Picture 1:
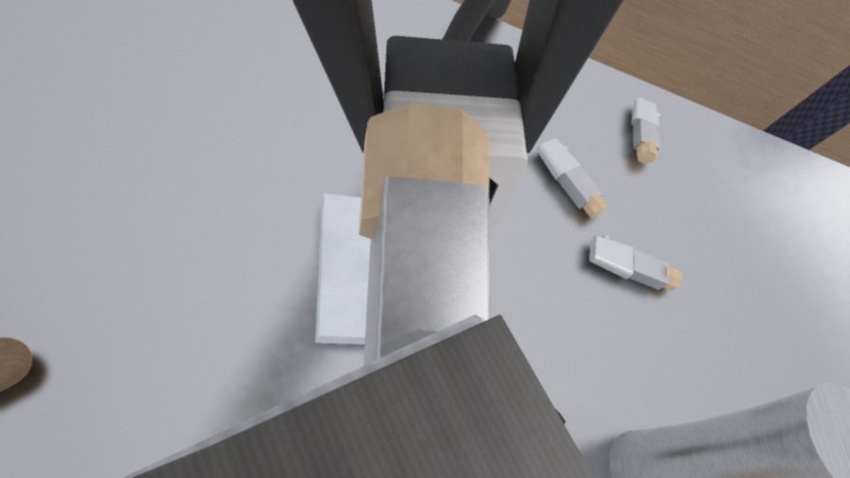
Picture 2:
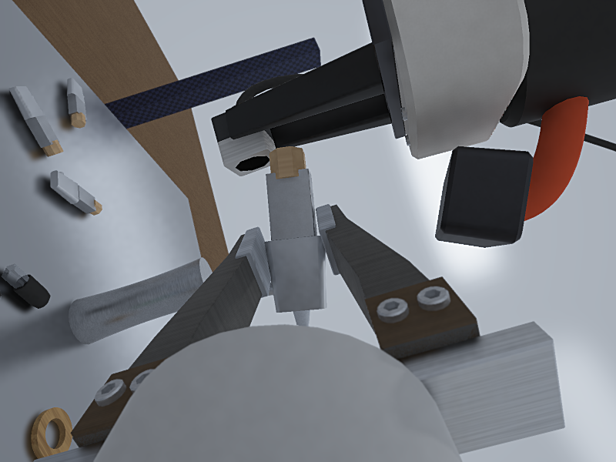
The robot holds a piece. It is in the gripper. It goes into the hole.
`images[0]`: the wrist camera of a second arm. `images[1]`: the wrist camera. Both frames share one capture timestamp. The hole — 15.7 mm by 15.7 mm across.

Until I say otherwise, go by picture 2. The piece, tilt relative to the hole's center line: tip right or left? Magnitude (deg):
11.2° right
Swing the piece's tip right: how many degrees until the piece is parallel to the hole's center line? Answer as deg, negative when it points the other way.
-11.2
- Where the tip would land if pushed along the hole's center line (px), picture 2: [285, 146]
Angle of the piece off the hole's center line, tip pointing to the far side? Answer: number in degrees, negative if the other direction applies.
-1.5
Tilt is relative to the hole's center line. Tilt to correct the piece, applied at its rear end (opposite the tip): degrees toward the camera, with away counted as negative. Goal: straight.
1.5°
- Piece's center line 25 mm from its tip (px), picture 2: [291, 206]
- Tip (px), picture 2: [287, 152]
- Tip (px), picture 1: [424, 134]
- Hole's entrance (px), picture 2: [253, 163]
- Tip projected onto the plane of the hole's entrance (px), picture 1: [424, 118]
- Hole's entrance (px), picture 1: [446, 193]
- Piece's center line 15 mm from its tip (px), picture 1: [422, 244]
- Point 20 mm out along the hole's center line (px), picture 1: [450, 306]
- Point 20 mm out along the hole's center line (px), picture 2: [264, 202]
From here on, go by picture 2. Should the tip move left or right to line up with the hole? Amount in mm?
17 mm left
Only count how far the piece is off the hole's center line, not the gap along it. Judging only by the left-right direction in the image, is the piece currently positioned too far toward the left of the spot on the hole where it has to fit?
No
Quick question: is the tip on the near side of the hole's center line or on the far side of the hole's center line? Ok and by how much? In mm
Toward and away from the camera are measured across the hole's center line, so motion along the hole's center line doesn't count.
9 mm to the near side
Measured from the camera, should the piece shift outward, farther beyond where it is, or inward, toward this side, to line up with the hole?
Outward
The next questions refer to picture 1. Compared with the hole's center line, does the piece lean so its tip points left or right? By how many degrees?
2.4° right
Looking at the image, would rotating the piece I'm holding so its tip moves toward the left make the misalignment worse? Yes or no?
No
